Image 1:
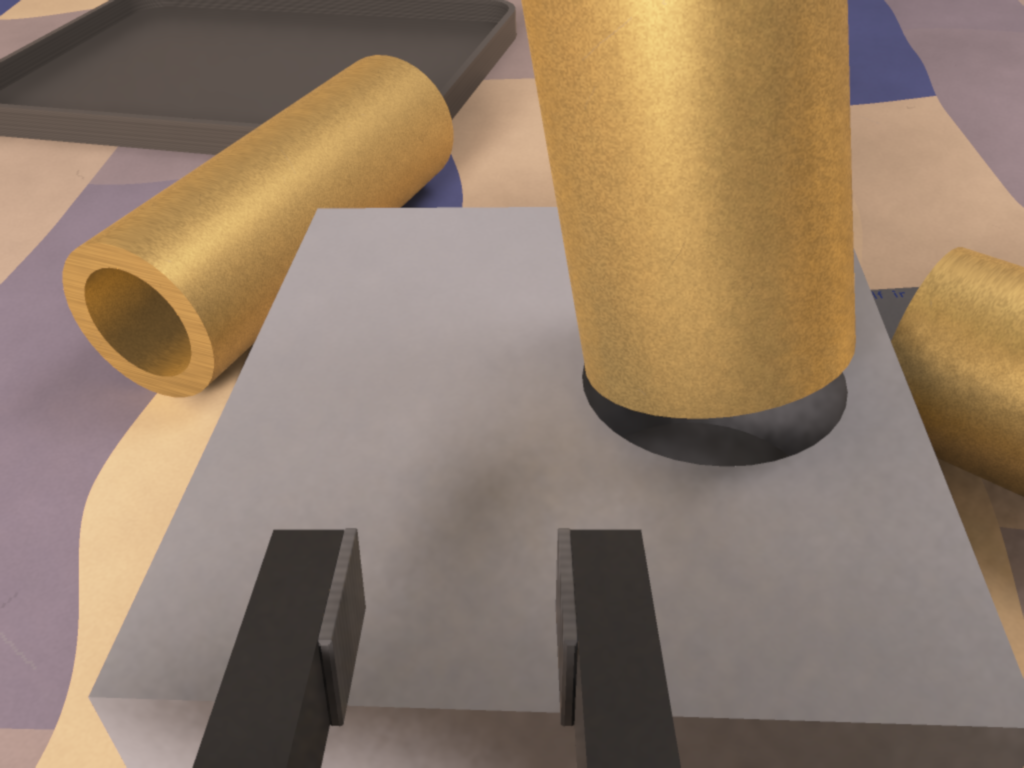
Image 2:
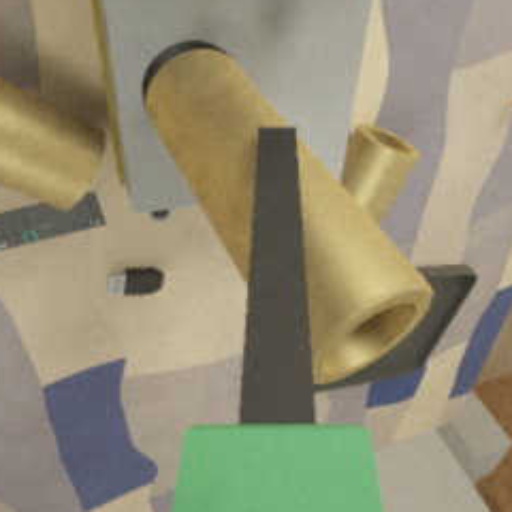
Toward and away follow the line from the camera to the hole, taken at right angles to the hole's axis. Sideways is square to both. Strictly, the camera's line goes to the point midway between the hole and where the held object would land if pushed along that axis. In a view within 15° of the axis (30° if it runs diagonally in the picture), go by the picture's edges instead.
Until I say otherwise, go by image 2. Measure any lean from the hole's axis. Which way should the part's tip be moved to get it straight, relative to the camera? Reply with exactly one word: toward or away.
away
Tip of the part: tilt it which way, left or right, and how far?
4° to the right
